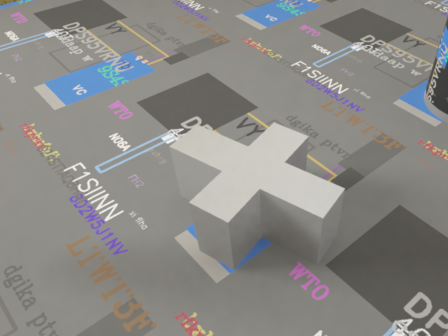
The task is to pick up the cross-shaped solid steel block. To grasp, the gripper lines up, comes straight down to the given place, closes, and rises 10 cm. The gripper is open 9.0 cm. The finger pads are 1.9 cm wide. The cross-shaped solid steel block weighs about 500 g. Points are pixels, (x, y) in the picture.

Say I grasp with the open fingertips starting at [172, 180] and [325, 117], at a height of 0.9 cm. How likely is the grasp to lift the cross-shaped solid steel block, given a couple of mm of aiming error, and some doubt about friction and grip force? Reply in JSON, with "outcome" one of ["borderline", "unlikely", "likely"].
{"outcome": "borderline"}
